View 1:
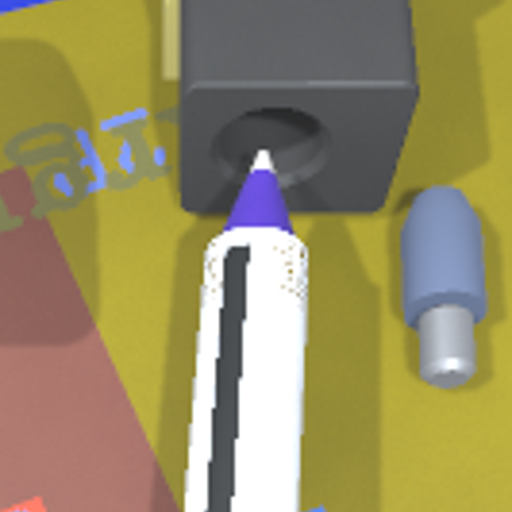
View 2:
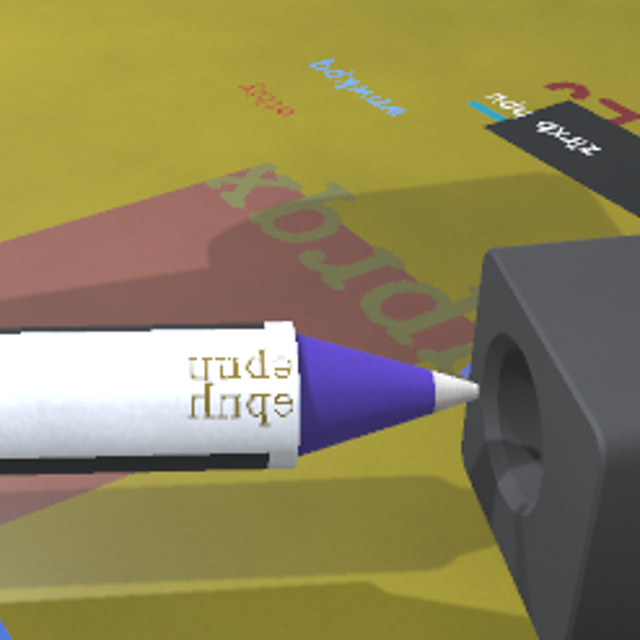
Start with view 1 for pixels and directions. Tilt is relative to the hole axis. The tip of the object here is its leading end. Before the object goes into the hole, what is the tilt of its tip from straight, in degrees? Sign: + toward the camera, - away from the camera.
-2.3°
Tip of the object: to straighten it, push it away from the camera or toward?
Toward
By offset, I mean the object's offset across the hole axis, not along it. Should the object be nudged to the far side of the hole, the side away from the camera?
Yes
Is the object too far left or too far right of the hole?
left
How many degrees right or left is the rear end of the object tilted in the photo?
4.8° left.
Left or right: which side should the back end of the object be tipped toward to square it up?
Right
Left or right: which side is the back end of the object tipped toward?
Left
